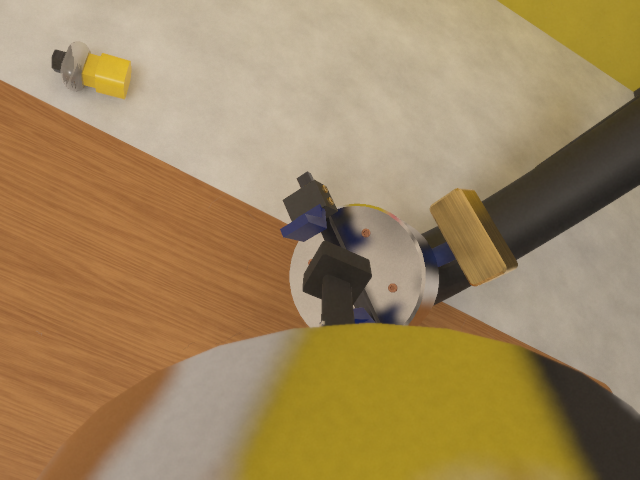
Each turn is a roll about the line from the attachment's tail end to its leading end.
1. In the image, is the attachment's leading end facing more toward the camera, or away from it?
Away
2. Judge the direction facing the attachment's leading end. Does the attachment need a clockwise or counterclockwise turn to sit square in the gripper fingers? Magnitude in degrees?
Clockwise, 26°
